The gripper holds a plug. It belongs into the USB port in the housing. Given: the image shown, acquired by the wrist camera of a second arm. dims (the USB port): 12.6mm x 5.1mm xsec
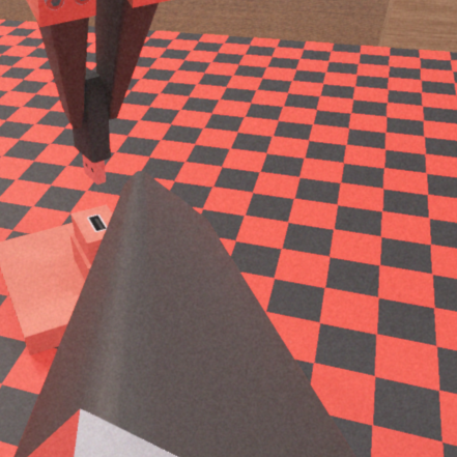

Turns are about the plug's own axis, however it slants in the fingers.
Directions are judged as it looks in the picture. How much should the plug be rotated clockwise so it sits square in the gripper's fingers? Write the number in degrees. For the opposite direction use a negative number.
8
